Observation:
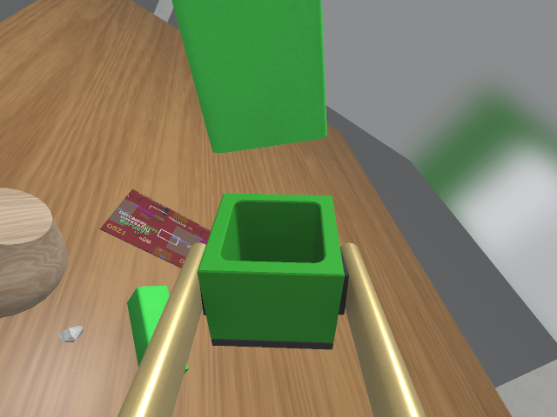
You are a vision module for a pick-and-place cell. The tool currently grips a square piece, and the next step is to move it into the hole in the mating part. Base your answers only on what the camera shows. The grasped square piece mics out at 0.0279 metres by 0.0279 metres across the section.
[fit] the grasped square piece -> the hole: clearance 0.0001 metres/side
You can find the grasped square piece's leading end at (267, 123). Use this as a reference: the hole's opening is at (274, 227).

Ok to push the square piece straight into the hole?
No. Tilt the square piece's back end 7° to the right, pivoting on its leading end. Twist it 6° clockwise, as seen from its back end. Move the square piece 1.5 mm to the right and 8.5 mm nearer to the camera. Then push it straight in.
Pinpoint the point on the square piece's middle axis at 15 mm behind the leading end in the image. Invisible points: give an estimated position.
(258, 64)
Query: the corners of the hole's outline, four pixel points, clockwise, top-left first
(234, 200), (319, 202), (325, 262), (218, 259)
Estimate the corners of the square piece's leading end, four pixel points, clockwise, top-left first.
(219, 113), (311, 99), (329, 137), (210, 154)
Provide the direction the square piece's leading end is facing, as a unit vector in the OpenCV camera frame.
[0.12, 0.79, 0.60]
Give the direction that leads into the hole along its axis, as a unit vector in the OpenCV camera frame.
[-0.01, 0.81, 0.59]
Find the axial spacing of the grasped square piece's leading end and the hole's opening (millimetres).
28.5
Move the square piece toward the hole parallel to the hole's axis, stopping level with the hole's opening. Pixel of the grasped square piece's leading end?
(269, 210)
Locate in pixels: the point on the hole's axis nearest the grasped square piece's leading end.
(273, 136)
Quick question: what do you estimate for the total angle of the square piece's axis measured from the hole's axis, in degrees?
7
